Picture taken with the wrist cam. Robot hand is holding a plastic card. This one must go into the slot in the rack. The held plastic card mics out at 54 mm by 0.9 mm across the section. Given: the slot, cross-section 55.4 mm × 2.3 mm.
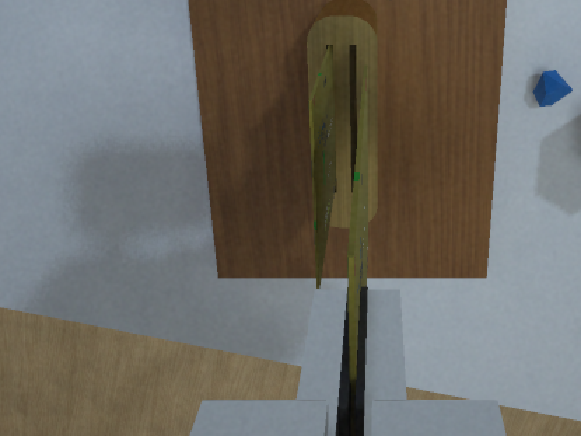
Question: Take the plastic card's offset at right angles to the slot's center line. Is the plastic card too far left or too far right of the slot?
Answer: right
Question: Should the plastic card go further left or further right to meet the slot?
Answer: left
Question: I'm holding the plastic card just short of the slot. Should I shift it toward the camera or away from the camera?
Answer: I should shift it away from the camera.
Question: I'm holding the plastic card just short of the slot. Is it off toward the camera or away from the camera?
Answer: It's off toward the camera.
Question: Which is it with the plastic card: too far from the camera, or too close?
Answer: Too close to the camera, 2.3 mm.
